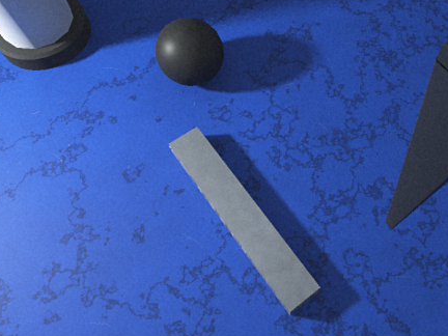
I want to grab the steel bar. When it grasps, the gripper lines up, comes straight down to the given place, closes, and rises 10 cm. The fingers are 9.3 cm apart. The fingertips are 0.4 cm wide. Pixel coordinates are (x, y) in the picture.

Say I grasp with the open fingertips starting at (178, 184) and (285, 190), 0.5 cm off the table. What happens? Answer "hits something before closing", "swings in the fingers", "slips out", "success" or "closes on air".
swings in the fingers
